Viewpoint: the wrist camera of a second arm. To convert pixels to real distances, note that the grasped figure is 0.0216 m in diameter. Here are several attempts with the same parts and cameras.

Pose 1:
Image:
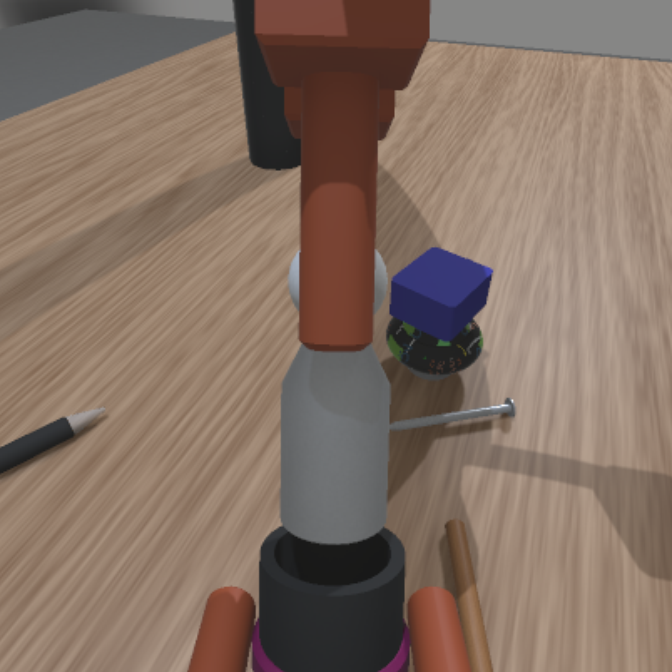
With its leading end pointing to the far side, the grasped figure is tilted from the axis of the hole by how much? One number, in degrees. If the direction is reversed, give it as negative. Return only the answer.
0
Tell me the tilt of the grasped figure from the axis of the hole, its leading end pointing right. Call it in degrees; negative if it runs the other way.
0
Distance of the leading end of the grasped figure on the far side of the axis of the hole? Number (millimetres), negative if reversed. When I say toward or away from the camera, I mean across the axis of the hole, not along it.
0.0
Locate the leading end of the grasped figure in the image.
(333, 517)
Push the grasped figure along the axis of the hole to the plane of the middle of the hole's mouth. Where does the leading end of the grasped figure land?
(332, 549)

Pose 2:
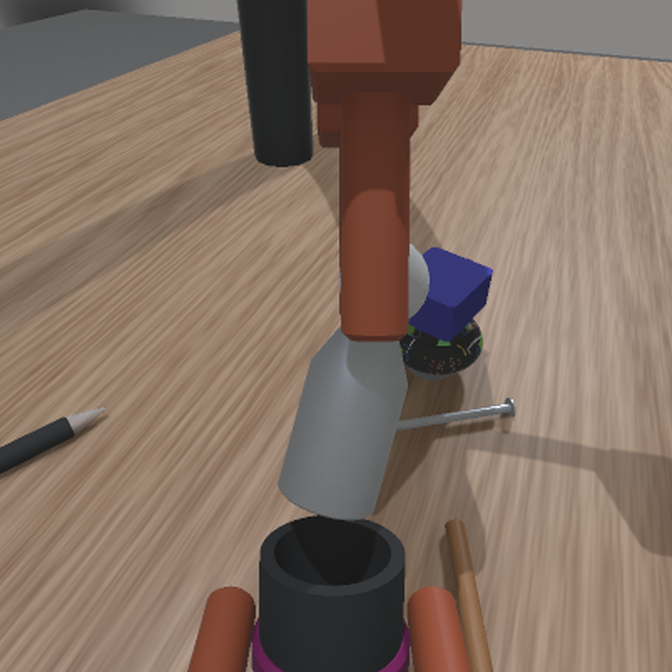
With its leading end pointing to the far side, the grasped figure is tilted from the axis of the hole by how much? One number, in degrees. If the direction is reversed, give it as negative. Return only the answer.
-4
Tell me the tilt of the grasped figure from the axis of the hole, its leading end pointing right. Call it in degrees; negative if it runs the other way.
-14
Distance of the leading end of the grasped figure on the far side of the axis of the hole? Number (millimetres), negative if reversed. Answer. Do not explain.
6.7
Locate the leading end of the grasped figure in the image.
(325, 496)
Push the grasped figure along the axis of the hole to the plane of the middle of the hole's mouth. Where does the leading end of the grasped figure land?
(325, 532)

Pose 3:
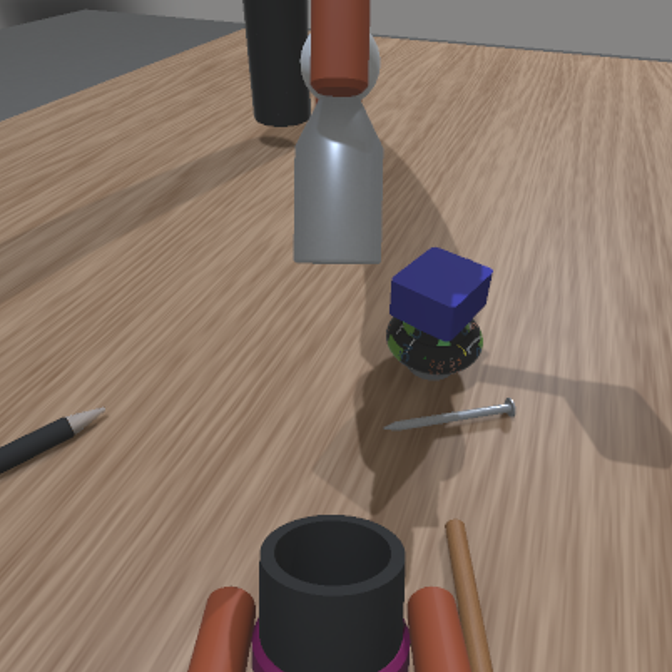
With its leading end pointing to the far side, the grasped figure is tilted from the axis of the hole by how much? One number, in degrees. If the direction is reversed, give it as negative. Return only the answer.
-3
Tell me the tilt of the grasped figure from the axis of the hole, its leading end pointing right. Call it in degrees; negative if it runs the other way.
0
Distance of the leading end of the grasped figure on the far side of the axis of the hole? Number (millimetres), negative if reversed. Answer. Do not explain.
28.3
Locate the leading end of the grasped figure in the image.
(337, 263)
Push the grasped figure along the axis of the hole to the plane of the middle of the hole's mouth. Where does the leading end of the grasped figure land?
(333, 489)

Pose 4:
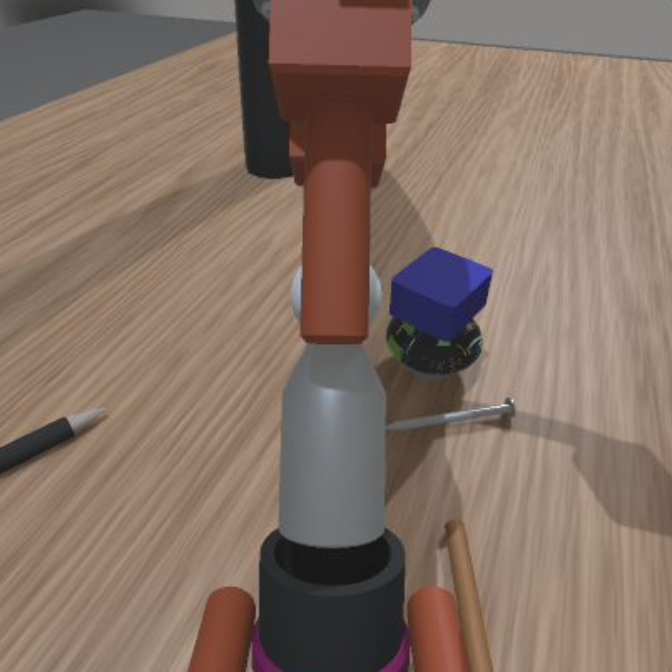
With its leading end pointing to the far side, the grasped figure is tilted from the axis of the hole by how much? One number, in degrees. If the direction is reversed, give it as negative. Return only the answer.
-11
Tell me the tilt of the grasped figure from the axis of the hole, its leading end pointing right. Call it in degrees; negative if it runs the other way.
0
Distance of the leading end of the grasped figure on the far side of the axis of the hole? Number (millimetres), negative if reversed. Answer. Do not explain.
-0.1
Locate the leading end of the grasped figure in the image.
(331, 529)
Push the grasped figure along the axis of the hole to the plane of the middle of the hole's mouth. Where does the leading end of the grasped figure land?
(331, 549)

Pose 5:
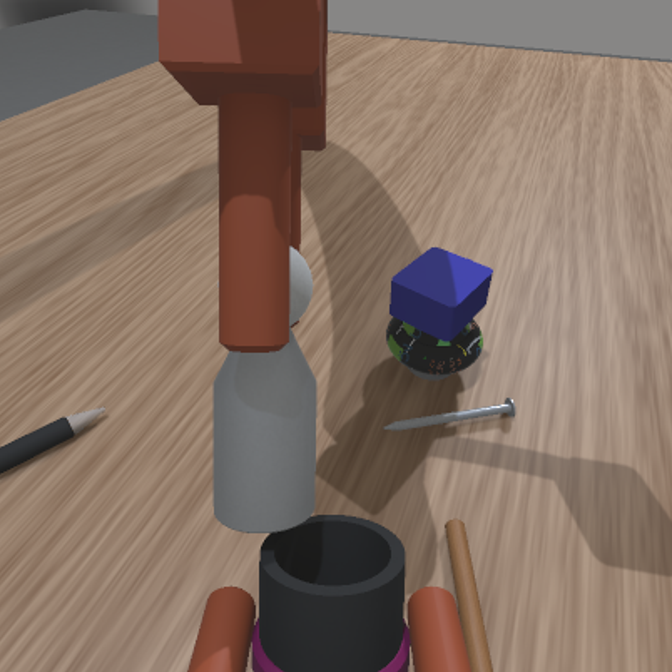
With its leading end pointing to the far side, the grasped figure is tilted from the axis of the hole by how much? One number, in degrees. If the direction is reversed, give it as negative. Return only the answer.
0
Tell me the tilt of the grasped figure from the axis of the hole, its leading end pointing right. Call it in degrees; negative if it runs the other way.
0
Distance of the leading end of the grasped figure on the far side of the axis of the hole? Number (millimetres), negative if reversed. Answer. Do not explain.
7.5
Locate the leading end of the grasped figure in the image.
(264, 508)
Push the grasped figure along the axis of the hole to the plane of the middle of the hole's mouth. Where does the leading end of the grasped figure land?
(264, 532)
